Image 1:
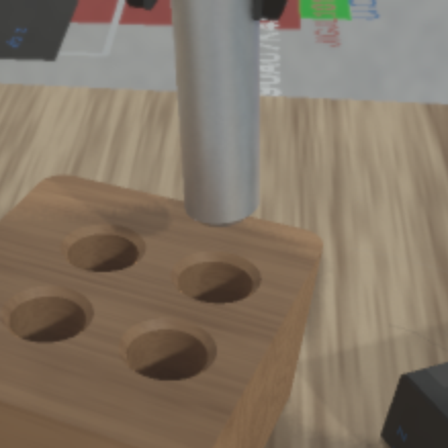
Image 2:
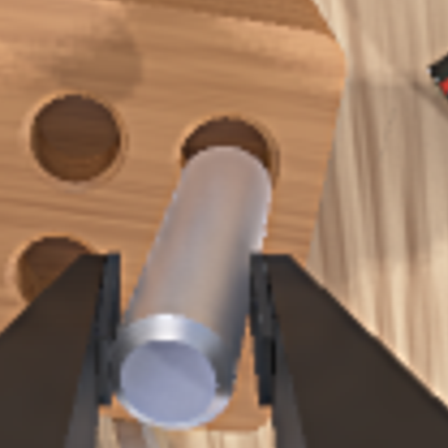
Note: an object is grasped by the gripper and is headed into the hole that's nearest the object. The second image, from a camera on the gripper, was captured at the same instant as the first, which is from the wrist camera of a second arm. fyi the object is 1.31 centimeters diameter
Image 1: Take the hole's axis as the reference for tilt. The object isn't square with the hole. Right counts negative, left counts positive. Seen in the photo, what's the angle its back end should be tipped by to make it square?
-8°
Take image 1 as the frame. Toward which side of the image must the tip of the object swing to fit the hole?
Left
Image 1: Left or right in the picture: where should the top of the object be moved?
Right
